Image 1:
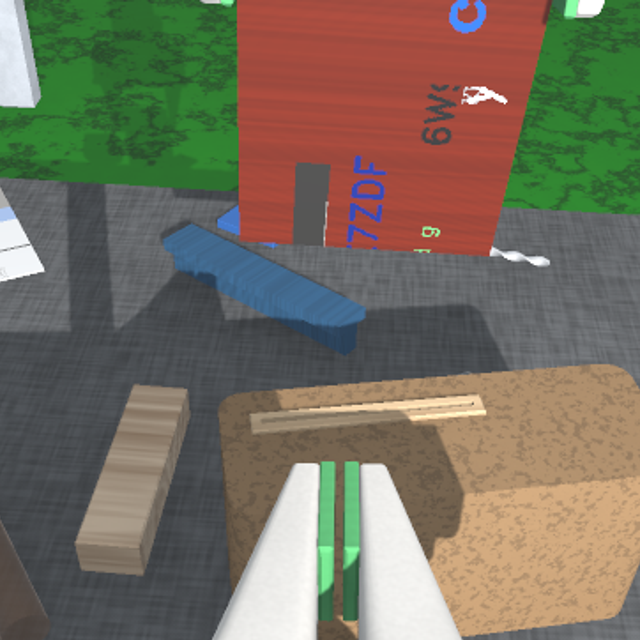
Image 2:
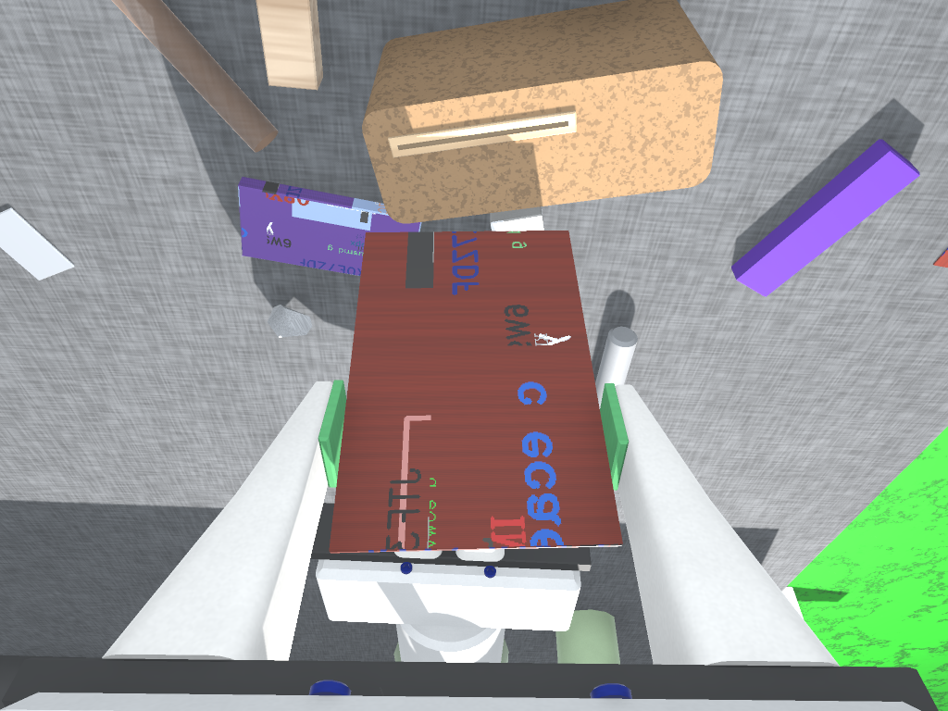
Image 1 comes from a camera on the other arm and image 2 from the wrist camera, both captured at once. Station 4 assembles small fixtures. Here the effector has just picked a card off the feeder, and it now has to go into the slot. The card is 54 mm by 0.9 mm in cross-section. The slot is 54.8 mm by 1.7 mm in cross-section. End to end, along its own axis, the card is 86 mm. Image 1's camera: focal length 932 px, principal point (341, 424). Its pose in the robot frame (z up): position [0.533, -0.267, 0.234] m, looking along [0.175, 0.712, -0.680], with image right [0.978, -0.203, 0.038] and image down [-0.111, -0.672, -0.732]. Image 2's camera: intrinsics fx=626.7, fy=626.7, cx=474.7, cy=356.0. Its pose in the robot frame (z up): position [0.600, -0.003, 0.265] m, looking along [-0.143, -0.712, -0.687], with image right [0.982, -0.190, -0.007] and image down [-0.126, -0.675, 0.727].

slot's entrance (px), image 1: (369, 411)
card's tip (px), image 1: (365, 248)
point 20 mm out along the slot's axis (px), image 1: (373, 349)
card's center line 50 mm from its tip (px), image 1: (391, 21)
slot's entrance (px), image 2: (481, 135)
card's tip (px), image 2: (467, 232)
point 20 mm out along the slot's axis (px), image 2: (481, 168)
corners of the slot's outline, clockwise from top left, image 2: (399, 145), (566, 121), (566, 126), (400, 150)
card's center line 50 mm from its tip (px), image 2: (472, 387)
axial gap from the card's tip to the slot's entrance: 49.2 mm
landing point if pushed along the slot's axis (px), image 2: (469, 141)
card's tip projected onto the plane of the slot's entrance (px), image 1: (354, 416)
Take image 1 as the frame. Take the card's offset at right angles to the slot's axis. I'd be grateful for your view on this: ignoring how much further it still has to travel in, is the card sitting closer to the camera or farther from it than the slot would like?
closer
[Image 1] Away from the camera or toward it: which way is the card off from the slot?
toward
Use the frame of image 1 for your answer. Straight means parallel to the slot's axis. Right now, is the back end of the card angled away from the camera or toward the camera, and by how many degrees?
Toward the camera, 6 degrees
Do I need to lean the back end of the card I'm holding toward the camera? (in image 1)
No.
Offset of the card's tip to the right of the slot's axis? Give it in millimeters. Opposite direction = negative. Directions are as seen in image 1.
-3.6
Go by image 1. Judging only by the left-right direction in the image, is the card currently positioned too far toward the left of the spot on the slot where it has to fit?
Yes
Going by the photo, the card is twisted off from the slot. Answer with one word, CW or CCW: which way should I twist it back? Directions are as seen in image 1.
CCW
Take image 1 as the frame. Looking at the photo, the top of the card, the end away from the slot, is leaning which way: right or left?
right
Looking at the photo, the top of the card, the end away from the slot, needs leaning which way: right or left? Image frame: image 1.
left
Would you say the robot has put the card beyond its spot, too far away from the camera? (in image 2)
Yes
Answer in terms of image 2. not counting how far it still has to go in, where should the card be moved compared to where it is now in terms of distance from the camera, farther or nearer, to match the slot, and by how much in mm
nearer, 2.0 mm
